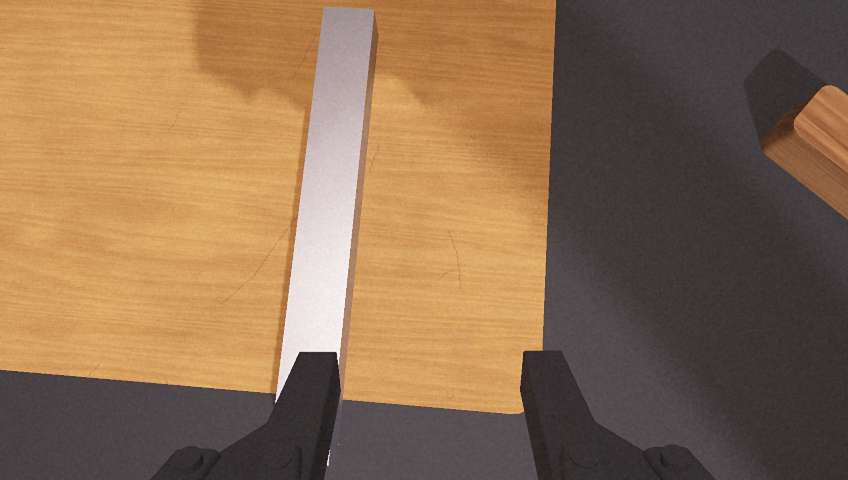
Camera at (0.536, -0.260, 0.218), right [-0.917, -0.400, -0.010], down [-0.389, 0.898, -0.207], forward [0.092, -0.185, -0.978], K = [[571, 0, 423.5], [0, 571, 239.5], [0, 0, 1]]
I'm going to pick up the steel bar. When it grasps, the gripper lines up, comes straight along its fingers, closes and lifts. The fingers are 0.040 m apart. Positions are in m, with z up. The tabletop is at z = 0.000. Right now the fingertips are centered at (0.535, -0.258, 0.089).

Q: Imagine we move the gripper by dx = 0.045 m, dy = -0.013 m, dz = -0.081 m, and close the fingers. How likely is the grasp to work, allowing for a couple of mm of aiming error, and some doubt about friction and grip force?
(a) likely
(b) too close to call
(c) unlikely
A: a

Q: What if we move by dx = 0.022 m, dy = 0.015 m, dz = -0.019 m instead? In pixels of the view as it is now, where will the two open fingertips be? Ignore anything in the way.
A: (246, 393) and (405, 392)

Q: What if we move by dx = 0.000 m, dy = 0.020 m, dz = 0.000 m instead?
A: (299, 459) and (487, 459)

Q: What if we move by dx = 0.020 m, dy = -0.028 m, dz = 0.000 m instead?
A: (312, 221) and (484, 220)

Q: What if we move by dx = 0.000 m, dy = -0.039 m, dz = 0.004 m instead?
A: (410, 208) and (588, 207)
